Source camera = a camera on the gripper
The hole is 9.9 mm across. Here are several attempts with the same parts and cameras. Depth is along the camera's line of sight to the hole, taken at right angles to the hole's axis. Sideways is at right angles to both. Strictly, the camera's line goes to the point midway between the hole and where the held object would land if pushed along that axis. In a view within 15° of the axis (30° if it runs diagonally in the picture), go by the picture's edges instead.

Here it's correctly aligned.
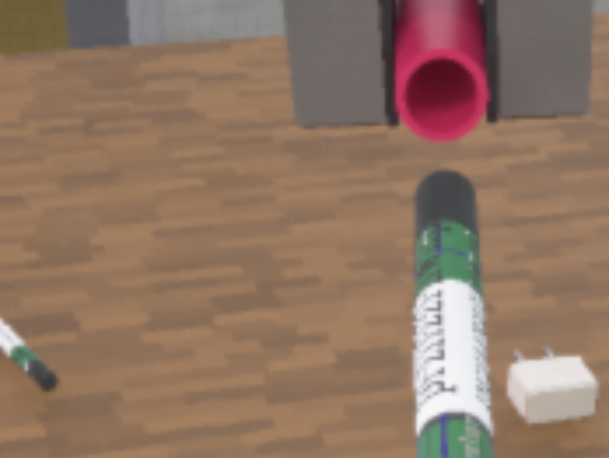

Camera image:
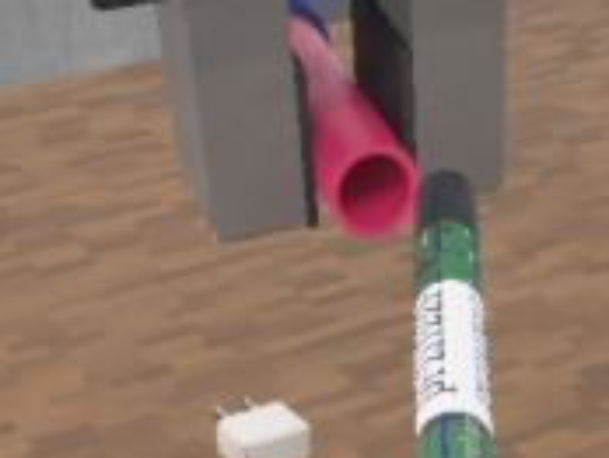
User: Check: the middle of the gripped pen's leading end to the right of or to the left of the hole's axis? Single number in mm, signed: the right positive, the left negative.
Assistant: 4.1
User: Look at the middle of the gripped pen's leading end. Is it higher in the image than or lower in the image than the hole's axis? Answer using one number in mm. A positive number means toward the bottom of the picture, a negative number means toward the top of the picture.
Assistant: -6.1
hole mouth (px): (374, 191)

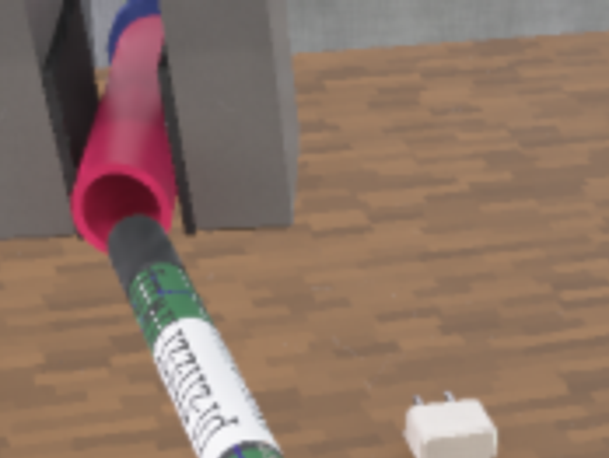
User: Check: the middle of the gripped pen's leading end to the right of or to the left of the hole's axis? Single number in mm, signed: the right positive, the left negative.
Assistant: 2.5
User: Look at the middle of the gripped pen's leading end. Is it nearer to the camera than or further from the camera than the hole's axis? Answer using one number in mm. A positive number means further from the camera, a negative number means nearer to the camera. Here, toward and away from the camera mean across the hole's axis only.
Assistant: -1.7
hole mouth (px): (121, 211)

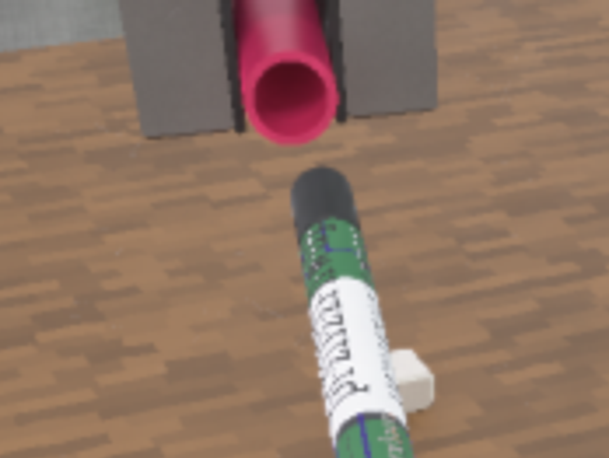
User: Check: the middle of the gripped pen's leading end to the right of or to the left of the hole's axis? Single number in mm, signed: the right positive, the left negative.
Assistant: 1.4
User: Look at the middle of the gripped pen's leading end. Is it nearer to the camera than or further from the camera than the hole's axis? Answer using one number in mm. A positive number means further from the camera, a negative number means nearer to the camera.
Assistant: 0.0
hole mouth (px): (290, 99)
